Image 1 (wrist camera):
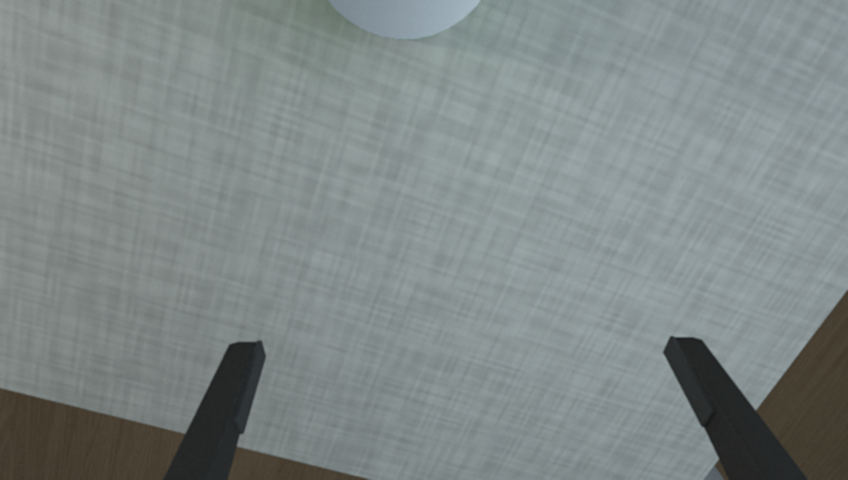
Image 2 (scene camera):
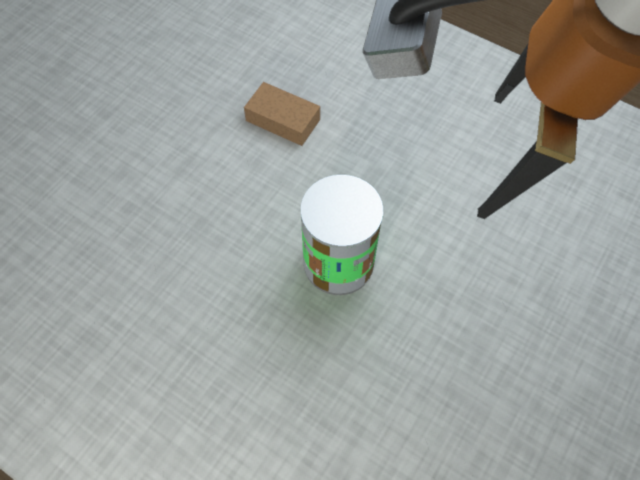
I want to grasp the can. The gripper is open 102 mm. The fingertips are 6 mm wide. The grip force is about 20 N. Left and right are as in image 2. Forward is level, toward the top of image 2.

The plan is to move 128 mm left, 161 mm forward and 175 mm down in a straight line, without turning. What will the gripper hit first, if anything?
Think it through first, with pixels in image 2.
Path of the gripper's tip: (489, 153) to (321, 127)
Height above the table: 209 mm to 33 mm
After 152 mm, a finger hits the can at (370, 185).
Answer: The can
